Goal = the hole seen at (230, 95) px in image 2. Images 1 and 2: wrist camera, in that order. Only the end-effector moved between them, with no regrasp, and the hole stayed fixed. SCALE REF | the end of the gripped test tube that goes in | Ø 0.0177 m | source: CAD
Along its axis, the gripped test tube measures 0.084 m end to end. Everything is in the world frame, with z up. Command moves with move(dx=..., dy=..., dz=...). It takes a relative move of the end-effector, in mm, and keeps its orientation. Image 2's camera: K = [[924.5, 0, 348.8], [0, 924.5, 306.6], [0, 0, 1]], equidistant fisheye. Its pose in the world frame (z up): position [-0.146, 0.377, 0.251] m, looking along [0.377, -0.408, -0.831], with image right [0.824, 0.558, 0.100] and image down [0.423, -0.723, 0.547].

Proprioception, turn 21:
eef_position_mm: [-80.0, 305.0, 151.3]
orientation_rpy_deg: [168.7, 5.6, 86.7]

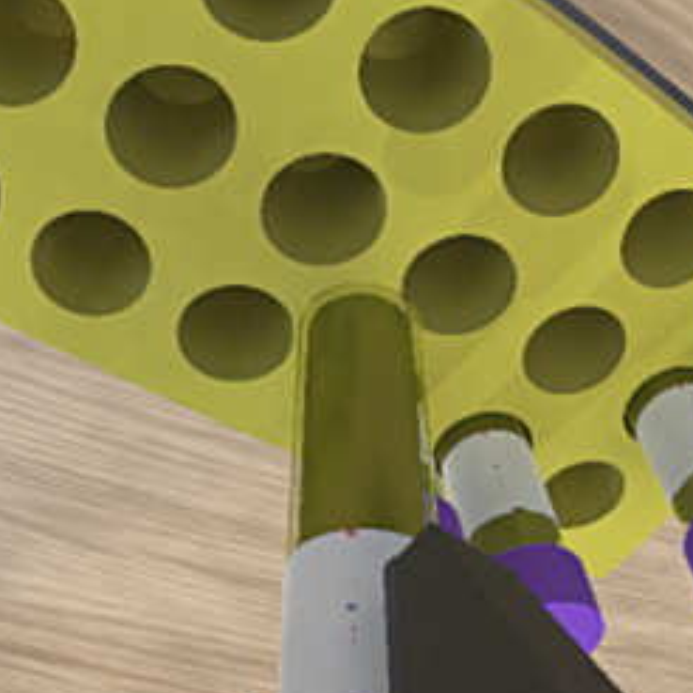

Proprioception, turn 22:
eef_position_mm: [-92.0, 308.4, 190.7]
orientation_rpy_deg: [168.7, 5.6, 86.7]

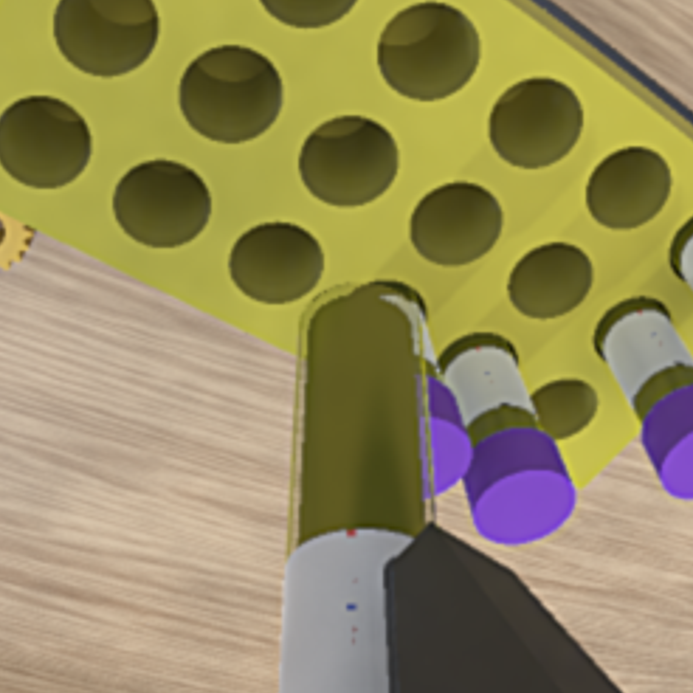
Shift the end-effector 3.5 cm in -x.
move(dx=-35.0, dy=0.0, dz=0.0)
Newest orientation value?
[168.7, 5.6, 86.7]
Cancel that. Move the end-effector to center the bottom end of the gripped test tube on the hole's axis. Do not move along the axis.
move(dx=-22.9, dy=1.0, dz=0.0)
